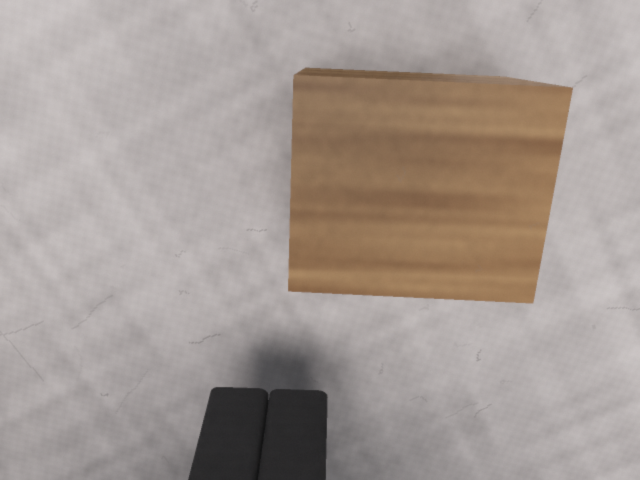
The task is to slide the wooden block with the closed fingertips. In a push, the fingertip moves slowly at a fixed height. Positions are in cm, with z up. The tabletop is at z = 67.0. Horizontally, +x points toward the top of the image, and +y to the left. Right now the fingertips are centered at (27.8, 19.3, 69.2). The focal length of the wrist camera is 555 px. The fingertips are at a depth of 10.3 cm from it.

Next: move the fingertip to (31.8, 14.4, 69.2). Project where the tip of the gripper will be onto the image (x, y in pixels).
(568, 207)

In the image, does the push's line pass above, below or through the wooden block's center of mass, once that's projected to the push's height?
Below it

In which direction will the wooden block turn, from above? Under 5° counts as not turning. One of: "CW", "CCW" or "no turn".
CCW
